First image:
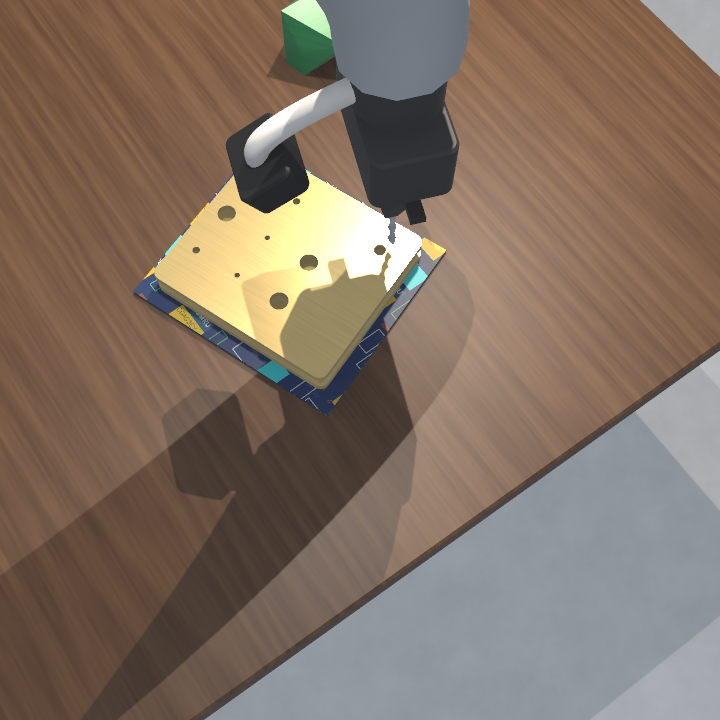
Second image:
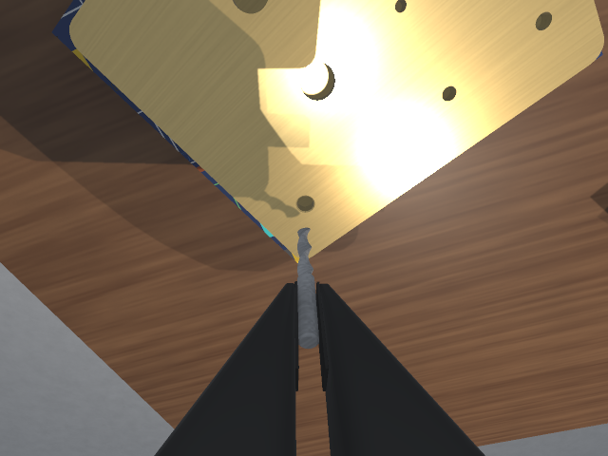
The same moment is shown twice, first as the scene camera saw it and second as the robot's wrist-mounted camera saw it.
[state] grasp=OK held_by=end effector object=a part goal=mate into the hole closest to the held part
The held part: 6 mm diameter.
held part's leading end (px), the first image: (391, 240)
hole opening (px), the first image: (379, 249)
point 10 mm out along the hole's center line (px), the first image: (380, 242)
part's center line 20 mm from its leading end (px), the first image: (391, 226)
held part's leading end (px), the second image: (303, 230)
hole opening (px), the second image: (305, 204)
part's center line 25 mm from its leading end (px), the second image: (305, 263)
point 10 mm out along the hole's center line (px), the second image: (306, 214)
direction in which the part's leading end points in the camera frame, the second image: [-0.01, -0.49, 0.87]
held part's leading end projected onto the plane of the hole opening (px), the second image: (303, 219)
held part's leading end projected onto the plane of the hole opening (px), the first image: (391, 248)
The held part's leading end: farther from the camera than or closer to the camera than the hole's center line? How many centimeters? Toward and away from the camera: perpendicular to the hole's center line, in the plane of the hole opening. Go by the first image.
0.17 cm farther
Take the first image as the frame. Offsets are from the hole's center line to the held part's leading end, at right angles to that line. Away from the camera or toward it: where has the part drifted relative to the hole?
Away from it
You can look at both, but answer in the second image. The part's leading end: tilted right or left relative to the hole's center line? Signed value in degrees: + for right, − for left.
0
